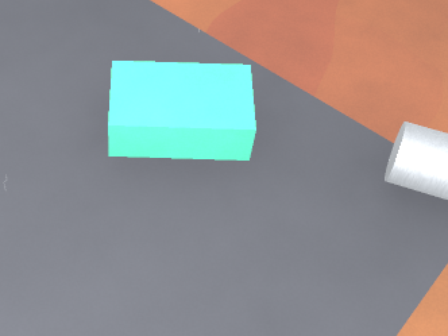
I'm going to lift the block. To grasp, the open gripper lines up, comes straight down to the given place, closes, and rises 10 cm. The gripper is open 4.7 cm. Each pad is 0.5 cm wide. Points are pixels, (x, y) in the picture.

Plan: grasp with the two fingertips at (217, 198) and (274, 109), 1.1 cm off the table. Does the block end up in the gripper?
No
